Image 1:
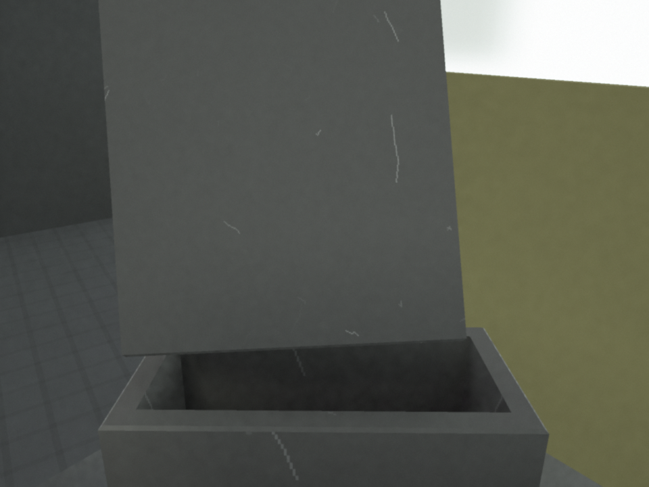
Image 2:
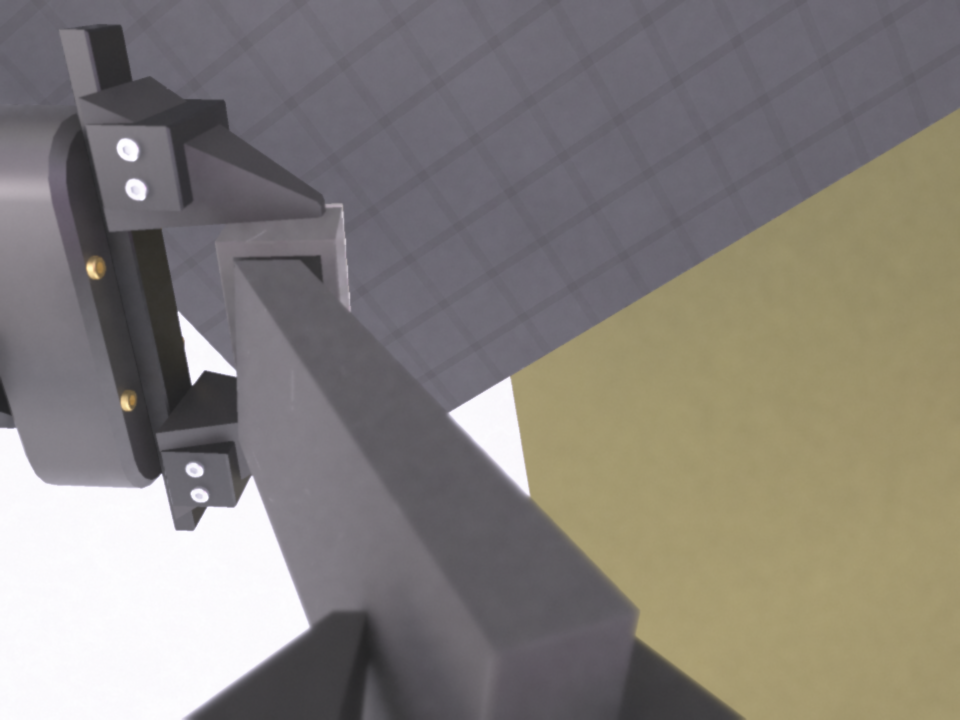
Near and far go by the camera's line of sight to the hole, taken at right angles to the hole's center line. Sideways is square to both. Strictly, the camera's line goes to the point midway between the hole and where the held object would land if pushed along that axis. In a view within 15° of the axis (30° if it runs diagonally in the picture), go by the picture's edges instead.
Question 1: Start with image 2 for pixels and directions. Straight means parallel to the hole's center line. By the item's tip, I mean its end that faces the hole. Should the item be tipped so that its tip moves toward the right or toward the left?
Its tip should move toward the right.
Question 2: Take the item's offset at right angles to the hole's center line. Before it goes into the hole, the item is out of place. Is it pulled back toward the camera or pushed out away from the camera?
Pulled back
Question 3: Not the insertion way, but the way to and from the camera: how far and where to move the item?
2.1 mm farther from the camera
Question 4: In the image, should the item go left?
No
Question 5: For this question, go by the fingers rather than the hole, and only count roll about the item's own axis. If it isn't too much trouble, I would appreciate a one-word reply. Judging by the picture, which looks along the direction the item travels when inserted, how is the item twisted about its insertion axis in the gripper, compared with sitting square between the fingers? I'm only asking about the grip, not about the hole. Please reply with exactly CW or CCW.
CW
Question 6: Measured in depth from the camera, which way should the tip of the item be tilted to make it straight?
Toward the camera
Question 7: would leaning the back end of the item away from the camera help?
yes
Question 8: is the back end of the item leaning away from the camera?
no
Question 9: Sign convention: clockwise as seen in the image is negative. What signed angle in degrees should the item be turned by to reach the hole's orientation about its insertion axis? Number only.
7
